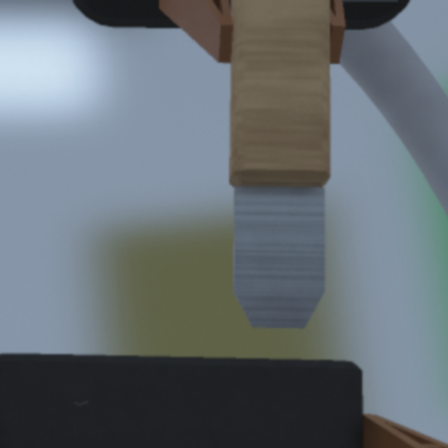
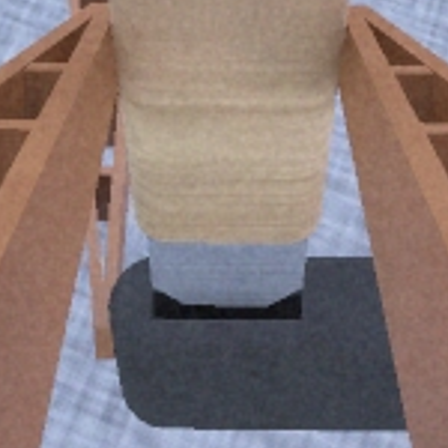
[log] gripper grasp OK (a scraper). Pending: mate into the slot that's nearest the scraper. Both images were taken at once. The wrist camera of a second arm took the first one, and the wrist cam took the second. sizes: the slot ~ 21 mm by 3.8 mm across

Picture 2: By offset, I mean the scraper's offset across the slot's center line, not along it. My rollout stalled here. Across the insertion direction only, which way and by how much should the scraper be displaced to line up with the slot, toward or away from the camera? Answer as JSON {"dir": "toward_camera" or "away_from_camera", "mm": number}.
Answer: {"dir": "away_from_camera", "mm": 2}

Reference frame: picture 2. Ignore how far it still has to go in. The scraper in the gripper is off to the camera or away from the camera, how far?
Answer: To the camera, 2 mm.

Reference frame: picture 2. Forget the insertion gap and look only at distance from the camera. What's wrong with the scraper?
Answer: Too close to the camera.
